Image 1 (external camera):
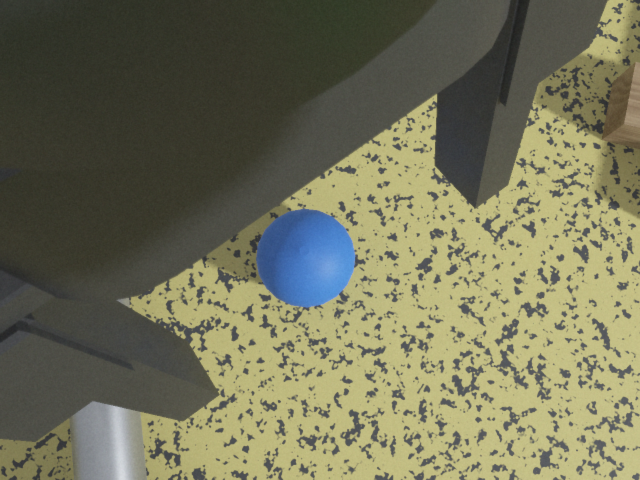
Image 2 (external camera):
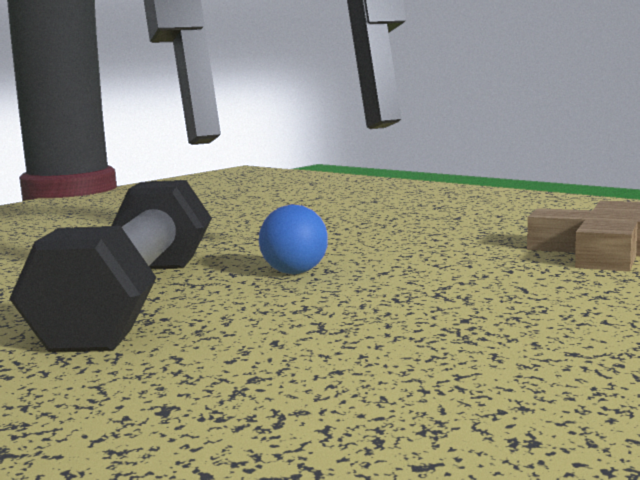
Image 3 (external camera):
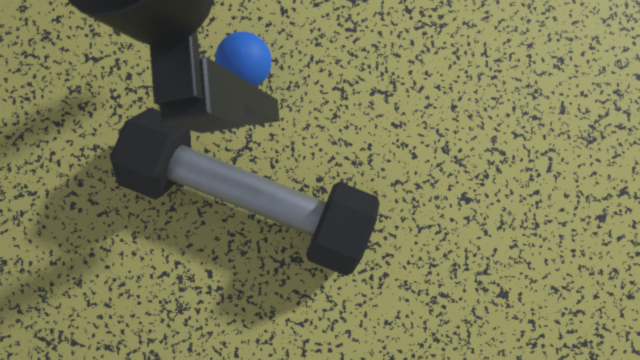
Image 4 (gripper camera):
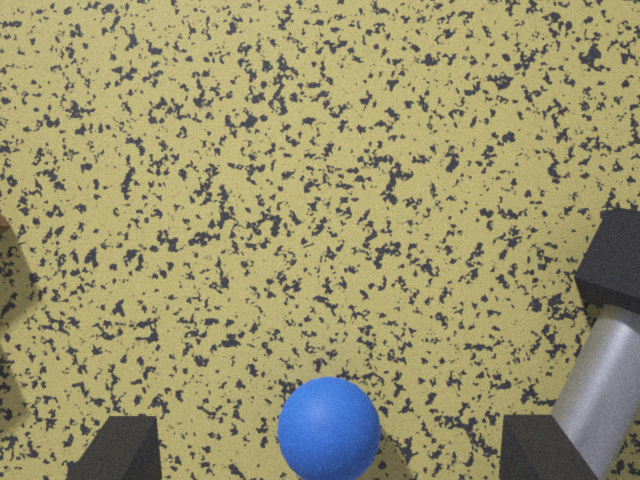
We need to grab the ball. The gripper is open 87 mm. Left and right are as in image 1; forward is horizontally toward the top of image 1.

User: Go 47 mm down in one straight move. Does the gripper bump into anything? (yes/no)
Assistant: no
